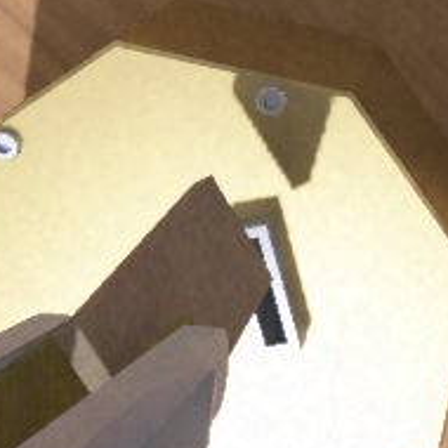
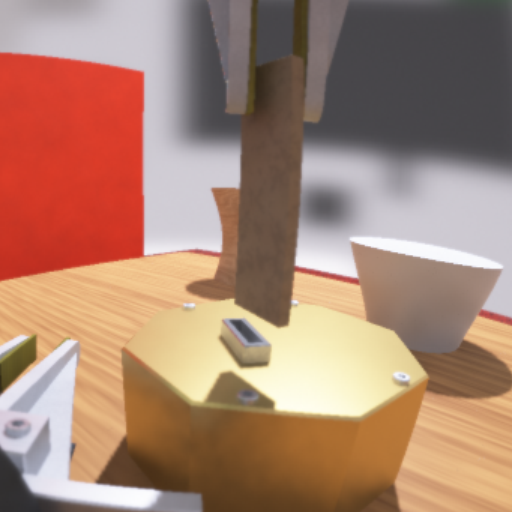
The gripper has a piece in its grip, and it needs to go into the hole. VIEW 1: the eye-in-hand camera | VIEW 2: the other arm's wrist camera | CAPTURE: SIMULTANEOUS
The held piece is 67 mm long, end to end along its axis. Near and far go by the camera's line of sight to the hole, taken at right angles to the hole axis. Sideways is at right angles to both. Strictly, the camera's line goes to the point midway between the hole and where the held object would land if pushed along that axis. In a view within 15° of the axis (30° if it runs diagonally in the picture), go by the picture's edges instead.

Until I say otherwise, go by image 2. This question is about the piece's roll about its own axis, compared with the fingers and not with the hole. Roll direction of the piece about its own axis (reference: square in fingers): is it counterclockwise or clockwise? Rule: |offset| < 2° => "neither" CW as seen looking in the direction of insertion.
Counterclockwise
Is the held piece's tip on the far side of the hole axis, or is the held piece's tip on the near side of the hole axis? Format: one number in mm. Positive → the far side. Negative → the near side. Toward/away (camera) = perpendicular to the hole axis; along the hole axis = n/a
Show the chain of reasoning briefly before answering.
Image 2: leading end at (259, 314), hole at (244, 330)
Image 1: leading end at (234, 231), hole at (261, 293)
Let g be the gap along the axis, d the offset away from image 2's camera, and s the offset to the right in image 2
s ≈ 4.1 mm
In image 2 it looks 4.6 mm out along the axis: 0.94 g + 0.33 d - 0.01 s = 4.6
In image 1 it looks -7.6 mm out along the axis: 0.44 g + 0.86 d + 0.27 s = -7.6
Solving: g = 10.4 mm, d = -15.4 mm
Final answer: -15.4
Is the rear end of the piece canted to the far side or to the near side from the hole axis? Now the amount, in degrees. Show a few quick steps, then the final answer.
If it were straight, the piece would be seen about 73° from end-on
It's seen about 71° from end-on
Its rear end leans 73 - 71 = 2° to the near side, so its leading end points to the far side
Final answer: Near side, 2°
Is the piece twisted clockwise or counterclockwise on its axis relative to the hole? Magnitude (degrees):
Counterclockwise, 16°
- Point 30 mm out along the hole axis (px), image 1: (225, 366)
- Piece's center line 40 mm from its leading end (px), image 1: (171, 318)
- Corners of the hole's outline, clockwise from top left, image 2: (228, 320), (241, 319), (263, 342), (248, 343)
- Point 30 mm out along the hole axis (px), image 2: (249, 236)
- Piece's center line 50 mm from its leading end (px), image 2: (270, 126)
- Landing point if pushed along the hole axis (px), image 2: (257, 349)
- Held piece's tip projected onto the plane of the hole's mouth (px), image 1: (246, 210)
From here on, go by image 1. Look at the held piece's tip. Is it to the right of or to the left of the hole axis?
Left
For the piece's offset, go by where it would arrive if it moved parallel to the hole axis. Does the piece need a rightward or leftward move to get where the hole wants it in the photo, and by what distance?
Rightward, 9.2 mm
